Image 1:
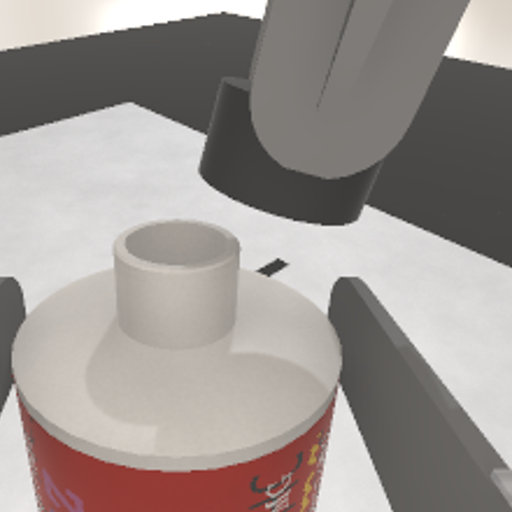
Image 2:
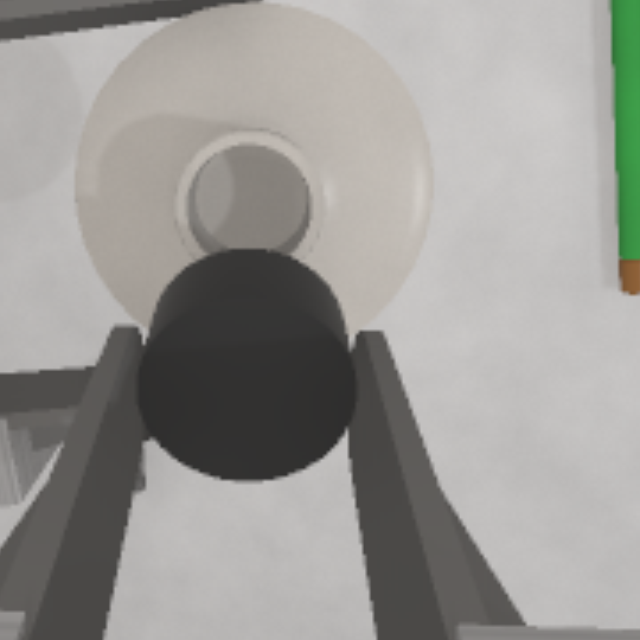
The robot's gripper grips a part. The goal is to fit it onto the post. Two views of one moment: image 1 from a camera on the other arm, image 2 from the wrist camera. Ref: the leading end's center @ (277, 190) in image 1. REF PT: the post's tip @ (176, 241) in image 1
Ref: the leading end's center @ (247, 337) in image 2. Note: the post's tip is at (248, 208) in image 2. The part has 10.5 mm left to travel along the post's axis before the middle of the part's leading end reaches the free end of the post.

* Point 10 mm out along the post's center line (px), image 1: (176, 190)
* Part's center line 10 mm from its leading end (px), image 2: (247, 373)
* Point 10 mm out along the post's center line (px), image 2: (246, 216)
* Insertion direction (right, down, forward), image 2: [0.05, -0.27, 0.96]
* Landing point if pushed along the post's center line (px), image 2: (250, 318)
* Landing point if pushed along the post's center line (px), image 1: (272, 245)
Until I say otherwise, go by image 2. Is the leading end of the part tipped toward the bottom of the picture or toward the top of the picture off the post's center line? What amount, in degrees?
13 degrees up
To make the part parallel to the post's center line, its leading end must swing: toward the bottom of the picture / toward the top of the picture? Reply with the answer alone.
Down
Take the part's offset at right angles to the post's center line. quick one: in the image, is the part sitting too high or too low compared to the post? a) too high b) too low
b
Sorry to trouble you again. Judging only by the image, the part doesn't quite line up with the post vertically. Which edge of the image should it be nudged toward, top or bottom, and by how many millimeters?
Top, 17.6 mm
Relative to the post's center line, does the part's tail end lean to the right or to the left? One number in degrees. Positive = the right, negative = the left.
1
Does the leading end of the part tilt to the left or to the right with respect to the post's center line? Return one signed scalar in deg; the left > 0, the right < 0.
1
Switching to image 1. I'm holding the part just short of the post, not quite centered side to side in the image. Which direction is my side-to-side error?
Rightward.
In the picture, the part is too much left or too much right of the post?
Too much right
